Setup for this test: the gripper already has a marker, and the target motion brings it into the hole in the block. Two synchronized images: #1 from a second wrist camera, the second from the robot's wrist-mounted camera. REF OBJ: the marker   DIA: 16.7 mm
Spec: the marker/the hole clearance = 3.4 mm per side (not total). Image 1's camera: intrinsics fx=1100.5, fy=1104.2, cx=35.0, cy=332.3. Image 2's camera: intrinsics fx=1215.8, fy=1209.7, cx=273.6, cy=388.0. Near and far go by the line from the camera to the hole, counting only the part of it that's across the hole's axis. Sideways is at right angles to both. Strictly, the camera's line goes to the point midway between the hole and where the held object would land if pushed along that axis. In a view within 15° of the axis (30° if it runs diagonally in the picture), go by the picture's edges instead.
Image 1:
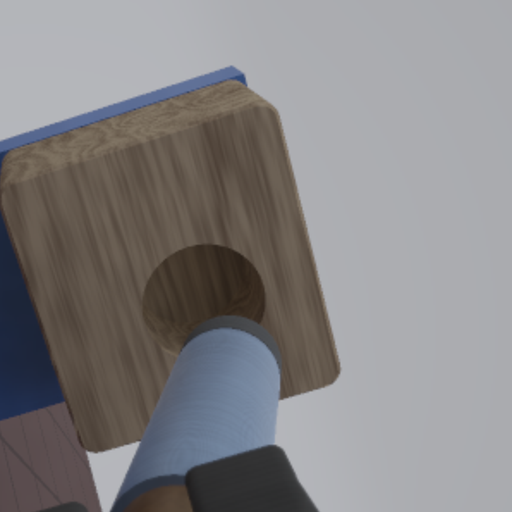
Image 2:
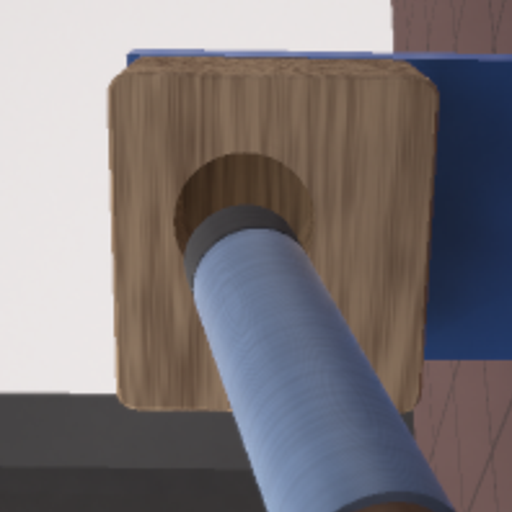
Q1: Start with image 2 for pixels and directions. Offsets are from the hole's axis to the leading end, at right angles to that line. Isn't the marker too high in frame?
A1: Yes
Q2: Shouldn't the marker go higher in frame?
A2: No
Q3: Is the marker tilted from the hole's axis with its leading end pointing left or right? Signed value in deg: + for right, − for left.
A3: -11
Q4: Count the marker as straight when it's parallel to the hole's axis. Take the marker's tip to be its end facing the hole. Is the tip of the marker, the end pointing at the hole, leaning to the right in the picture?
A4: No
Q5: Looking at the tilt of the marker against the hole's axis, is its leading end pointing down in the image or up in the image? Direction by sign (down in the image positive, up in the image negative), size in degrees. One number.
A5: -10
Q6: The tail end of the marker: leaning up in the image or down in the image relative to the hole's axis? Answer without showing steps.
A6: Down
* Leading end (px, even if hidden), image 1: (230, 363)
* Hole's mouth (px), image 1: (203, 304)
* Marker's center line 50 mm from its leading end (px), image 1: (202, 470)
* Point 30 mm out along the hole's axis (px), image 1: (230, 361)
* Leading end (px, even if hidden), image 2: (240, 256)
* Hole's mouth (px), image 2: (244, 223)
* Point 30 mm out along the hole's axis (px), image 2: (240, 267)
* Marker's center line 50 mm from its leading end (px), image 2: (323, 436)
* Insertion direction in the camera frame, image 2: [0.00, -0.34, 0.94]
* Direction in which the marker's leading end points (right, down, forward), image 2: [-0.20, -0.49, 0.85]
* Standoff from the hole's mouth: 0.0279 m
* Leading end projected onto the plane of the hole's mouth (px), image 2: (244, 216)
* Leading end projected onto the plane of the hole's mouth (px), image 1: (205, 309)
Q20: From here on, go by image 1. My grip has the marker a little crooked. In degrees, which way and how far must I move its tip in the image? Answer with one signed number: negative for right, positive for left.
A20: 10°
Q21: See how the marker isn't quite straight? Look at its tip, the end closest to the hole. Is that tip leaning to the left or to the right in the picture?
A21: Right
